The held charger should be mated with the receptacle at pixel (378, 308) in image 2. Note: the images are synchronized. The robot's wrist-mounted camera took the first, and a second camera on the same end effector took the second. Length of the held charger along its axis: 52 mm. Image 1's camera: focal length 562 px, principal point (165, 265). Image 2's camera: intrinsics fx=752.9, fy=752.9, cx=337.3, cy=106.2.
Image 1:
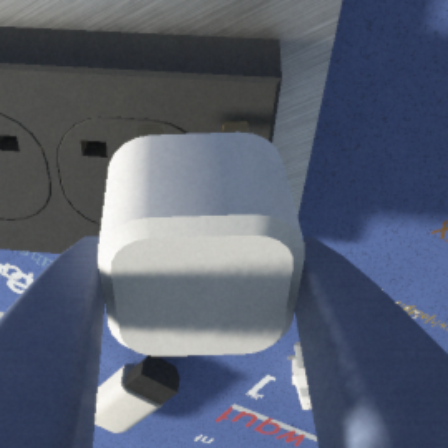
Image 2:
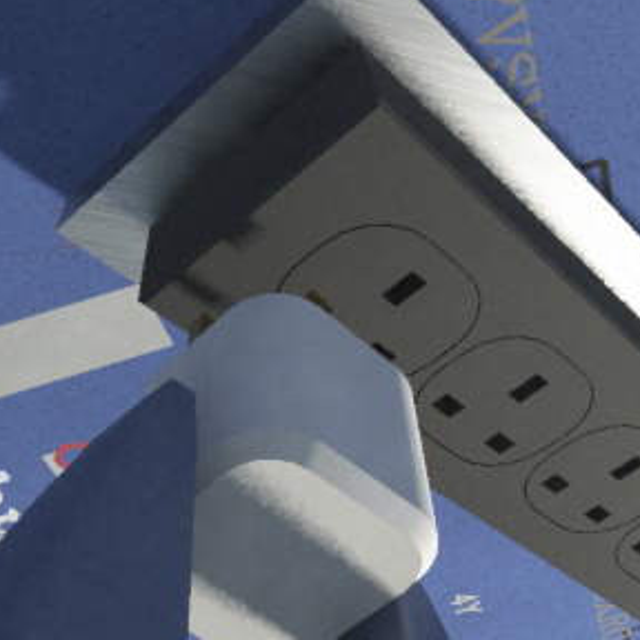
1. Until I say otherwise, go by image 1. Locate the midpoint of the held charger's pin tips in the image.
(192, 159)
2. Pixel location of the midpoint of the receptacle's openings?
(132, 178)
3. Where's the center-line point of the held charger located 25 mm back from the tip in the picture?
(196, 217)
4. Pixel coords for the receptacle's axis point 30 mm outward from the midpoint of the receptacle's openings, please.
(114, 243)
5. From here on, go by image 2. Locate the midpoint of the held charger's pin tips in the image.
(280, 327)
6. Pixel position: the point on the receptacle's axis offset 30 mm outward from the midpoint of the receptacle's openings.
(405, 422)
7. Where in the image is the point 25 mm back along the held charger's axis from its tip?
(276, 421)
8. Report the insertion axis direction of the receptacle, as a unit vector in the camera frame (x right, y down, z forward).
[-0.12, -0.48, 0.87]
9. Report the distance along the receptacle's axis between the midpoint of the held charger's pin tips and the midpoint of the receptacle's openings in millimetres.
8 mm
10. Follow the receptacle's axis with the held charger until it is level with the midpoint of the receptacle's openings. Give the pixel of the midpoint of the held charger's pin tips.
(278, 300)
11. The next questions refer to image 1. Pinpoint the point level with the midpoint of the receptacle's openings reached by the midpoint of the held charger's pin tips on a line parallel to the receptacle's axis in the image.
(194, 144)
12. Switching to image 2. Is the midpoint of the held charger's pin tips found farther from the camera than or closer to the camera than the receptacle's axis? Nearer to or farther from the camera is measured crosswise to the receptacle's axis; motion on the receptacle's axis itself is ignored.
closer
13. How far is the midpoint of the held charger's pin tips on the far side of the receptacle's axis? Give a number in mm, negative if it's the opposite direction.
-7
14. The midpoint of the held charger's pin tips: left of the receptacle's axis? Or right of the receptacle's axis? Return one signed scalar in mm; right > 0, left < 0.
-21
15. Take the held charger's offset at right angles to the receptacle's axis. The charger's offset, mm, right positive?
-21 mm
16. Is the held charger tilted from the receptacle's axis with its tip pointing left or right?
right
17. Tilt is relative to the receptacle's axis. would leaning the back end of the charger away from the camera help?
yes
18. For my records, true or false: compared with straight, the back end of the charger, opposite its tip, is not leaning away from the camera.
True
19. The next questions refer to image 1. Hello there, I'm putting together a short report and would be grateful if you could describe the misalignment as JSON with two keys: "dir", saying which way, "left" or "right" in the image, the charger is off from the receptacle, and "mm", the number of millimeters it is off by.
{"dir": "right", "mm": 16}
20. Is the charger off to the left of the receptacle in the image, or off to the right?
It's off to the right.
